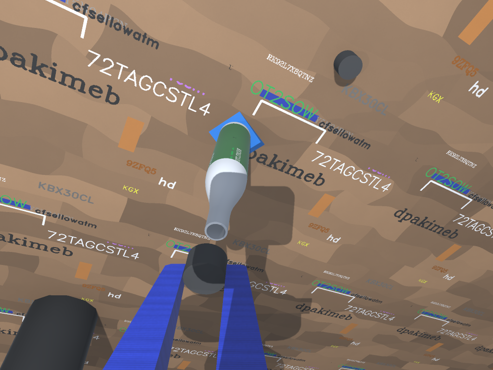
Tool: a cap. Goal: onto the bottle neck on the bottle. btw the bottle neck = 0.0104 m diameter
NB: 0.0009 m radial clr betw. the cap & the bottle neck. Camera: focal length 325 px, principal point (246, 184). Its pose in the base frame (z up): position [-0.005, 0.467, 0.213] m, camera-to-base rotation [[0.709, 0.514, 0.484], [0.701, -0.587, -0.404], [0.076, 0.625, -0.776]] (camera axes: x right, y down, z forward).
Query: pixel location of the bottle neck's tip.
(215, 231)
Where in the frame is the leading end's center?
(207, 258)
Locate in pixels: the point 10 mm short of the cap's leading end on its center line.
(204, 276)
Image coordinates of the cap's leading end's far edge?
(204, 273)
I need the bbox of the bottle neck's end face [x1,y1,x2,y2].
[204, 222, 227, 240]
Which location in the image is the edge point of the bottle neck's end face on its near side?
(217, 222)
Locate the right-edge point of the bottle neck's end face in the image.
(227, 233)
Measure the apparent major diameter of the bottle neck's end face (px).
23
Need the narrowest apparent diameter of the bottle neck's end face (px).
18
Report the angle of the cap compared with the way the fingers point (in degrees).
0.0
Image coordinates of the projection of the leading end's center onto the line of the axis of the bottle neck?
(210, 257)
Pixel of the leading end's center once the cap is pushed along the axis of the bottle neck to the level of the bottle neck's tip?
(213, 232)
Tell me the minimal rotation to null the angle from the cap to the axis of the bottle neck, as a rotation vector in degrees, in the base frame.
[1, -1, 0]
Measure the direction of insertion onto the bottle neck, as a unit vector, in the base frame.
[0.20, -0.04, -0.98]
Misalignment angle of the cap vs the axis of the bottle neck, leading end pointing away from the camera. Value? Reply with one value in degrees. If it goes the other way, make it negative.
+0.7
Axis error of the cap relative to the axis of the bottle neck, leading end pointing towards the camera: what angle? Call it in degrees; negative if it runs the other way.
-0.7
